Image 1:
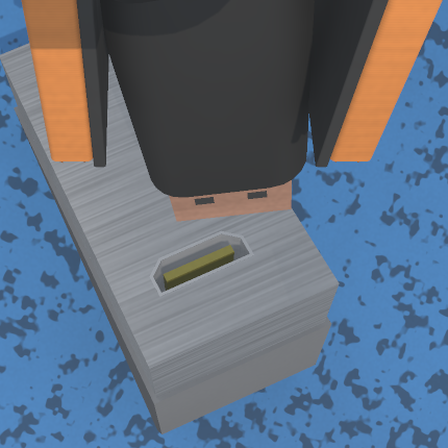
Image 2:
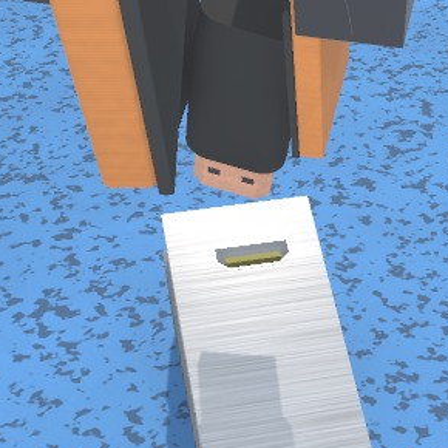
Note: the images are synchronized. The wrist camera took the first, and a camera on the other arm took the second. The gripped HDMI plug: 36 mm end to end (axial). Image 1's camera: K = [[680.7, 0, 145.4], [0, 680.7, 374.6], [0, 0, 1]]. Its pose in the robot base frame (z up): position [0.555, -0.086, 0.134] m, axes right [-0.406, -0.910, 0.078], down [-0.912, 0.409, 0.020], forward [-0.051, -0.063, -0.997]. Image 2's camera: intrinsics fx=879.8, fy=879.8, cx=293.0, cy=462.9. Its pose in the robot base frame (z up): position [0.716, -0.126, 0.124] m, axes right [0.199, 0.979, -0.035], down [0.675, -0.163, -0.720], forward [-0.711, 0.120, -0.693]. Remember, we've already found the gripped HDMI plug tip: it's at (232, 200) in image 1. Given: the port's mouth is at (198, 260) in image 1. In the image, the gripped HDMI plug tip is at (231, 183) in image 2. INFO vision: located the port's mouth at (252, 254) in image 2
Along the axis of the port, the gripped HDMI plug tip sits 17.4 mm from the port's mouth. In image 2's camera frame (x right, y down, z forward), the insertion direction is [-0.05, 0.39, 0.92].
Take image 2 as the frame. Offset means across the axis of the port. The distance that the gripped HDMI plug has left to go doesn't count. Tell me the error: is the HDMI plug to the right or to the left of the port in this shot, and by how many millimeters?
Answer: To the left, 3.9 millimeters
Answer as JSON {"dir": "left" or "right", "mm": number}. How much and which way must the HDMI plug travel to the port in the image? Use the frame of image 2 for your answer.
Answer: {"dir": "right", "mm": 3.9}
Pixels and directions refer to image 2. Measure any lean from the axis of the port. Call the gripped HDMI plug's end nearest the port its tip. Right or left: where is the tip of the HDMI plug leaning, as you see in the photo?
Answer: left
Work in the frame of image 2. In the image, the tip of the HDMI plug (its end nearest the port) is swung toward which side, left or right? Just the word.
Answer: left
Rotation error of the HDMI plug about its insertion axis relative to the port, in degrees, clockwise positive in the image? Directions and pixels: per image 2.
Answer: +23.8
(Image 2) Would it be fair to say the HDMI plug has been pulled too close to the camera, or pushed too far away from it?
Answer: pushed
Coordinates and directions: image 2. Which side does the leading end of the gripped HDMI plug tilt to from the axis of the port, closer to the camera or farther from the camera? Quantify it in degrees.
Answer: Closer, 1.3°
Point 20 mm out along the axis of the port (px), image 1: (195, 177)
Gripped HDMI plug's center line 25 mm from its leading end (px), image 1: (211, 52)
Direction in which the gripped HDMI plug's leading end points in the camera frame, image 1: [0.19, 0.29, 0.94]
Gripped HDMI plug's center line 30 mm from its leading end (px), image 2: (250, 44)
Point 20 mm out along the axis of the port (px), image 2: (253, 185)
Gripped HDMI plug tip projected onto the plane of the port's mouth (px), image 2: (233, 243)
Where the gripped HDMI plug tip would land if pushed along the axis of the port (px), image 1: (228, 268)
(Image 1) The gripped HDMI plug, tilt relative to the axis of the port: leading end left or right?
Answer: Right
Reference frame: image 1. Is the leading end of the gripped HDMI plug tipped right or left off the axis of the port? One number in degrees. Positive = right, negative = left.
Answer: 5.9
